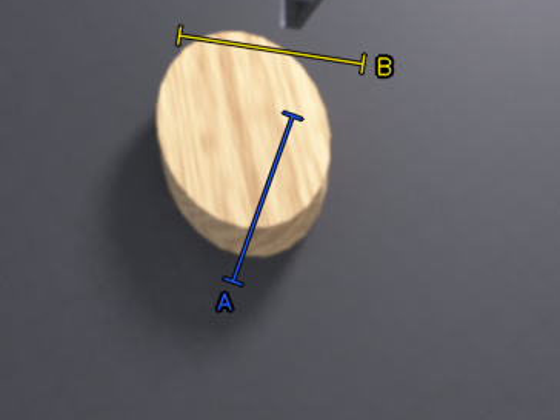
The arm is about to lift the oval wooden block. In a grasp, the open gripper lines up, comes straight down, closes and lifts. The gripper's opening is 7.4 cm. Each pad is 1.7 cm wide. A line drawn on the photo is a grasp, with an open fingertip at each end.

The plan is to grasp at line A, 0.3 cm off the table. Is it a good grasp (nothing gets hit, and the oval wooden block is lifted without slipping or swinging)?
No.
